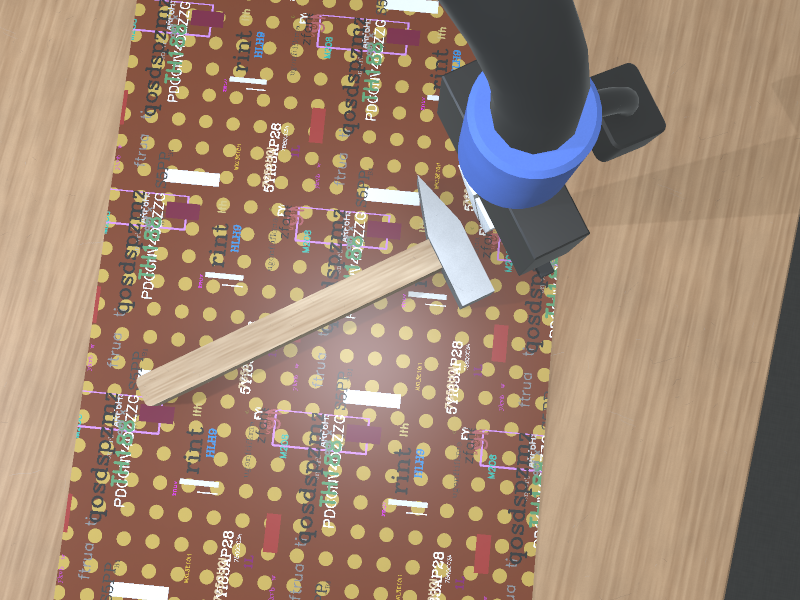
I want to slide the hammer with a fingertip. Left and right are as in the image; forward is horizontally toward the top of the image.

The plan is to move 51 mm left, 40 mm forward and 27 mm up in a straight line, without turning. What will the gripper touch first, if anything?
Nothing
